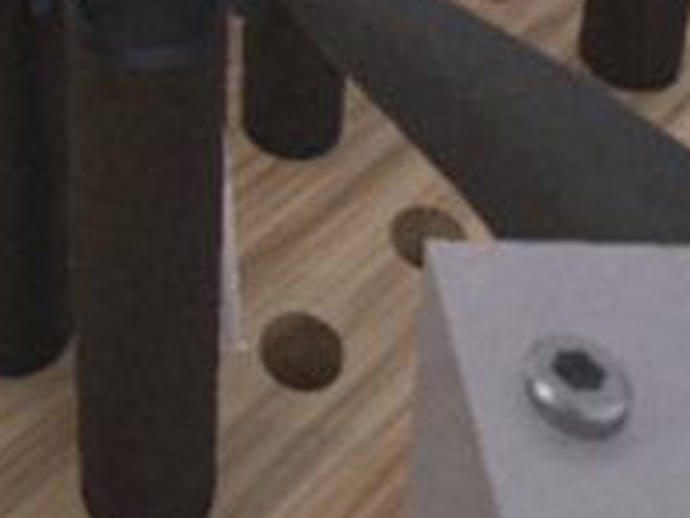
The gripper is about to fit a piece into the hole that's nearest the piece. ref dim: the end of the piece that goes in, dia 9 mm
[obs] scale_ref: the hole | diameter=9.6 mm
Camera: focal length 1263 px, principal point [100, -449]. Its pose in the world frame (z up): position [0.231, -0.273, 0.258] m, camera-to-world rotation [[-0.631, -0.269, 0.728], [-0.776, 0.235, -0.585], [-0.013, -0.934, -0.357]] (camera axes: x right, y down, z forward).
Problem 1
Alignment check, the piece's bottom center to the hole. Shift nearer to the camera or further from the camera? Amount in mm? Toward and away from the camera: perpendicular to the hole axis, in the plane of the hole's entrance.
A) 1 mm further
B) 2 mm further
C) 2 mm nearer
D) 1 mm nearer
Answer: B
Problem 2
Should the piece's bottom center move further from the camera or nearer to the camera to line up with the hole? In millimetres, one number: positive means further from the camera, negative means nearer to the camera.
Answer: 2
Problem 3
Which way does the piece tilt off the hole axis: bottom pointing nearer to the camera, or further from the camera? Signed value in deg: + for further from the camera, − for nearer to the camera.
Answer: -1.9
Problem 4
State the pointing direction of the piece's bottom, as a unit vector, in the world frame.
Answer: [-0.14, -0.08, -0.99]
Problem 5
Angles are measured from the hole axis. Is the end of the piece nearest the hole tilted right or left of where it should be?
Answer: right
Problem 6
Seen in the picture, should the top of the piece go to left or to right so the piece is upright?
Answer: right
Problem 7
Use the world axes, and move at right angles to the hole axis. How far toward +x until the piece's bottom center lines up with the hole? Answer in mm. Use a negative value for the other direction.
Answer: -4
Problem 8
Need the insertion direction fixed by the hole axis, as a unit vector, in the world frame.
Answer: [0.00, 0.00, -1.00]
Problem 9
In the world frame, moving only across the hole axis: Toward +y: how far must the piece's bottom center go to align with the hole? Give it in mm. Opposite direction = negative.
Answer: -6
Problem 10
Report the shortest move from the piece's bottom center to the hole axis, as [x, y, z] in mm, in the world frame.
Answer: [-4.4, -6.1, 0.0]
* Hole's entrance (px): [301, 350]
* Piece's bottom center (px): [234, 346]
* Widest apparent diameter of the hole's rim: 90 px
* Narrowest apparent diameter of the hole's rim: 77 px
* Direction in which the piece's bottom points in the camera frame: [0.17, 0.94, 0.30]
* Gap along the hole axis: 1 mm
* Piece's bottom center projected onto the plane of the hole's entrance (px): [234, 355]
